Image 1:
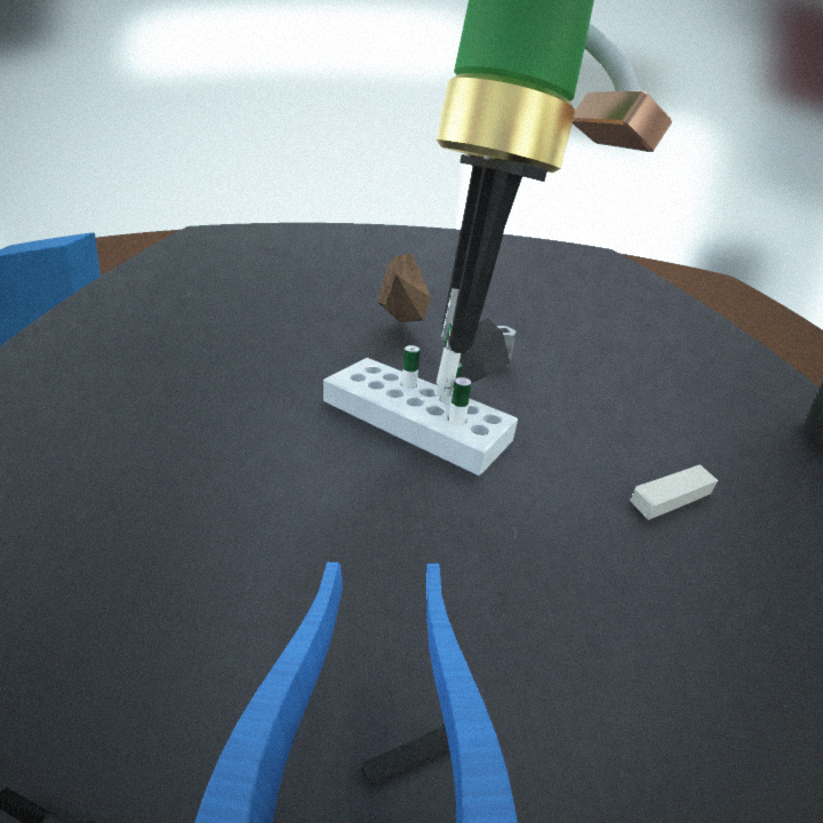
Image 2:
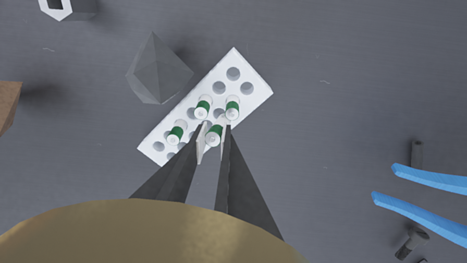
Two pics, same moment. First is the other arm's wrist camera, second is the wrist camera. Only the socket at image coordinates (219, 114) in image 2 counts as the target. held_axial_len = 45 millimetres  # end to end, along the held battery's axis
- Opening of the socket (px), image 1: (435, 410)
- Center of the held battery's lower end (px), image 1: (442, 394)
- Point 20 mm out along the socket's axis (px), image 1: (439, 382)
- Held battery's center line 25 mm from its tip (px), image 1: (451, 355)
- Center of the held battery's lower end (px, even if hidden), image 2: (224, 119)
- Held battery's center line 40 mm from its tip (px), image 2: (213, 137)
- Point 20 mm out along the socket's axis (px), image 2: (217, 124)
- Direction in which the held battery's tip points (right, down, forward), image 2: [0.13, -0.32, 0.94]
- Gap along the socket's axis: 14.8 mm
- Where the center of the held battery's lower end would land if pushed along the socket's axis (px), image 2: (225, 112)
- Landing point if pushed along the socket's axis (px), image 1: (440, 414)
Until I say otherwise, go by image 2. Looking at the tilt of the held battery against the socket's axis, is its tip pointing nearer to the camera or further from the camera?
Further
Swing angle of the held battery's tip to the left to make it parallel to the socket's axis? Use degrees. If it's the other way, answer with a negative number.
8
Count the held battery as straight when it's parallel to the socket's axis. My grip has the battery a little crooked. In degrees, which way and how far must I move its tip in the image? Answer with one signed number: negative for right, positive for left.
8°
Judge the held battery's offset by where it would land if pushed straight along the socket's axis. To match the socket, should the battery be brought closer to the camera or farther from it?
Farther
